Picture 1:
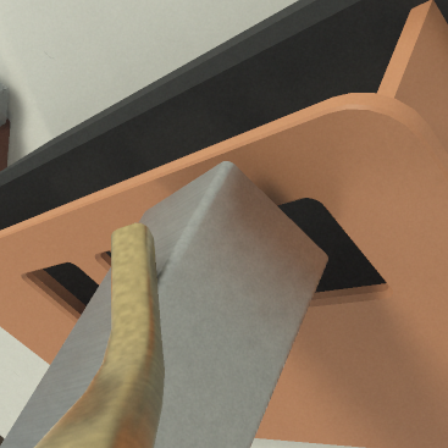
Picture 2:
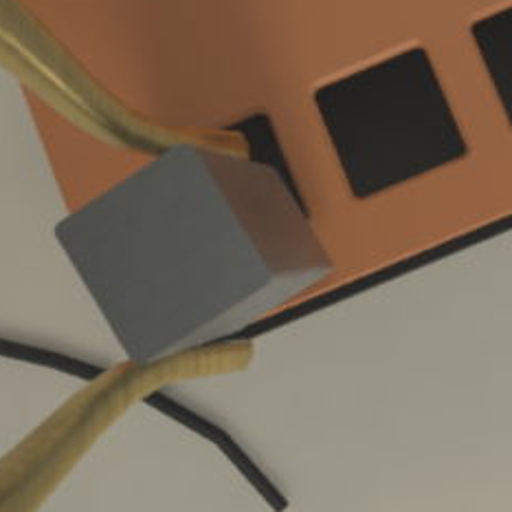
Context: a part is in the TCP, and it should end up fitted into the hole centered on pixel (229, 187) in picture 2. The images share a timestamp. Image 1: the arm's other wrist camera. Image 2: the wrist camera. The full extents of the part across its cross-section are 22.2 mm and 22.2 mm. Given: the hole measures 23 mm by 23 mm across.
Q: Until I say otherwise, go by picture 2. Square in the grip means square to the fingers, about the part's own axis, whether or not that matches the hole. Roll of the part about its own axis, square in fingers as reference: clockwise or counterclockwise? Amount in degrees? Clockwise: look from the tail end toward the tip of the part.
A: Counterclockwise, 30.8 degrees
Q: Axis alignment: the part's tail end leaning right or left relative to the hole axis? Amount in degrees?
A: Left, 0.9 degrees
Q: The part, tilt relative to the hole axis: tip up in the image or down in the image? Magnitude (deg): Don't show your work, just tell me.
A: Up, 4.4 degrees
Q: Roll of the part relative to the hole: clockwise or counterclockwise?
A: Counterclockwise
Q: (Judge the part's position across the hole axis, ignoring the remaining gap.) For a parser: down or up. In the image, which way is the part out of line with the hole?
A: down
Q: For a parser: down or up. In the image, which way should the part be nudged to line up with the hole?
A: up
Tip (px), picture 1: (231, 235)
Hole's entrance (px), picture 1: (293, 260)
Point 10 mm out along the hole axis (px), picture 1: (273, 308)
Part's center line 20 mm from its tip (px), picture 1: (179, 334)
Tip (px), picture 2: (252, 248)
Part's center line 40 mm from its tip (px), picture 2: (180, 252)
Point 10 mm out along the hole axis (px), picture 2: (215, 180)
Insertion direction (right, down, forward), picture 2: [0.05, 0.10, 0.99]
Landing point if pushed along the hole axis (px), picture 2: (259, 250)
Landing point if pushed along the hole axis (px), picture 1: (243, 210)
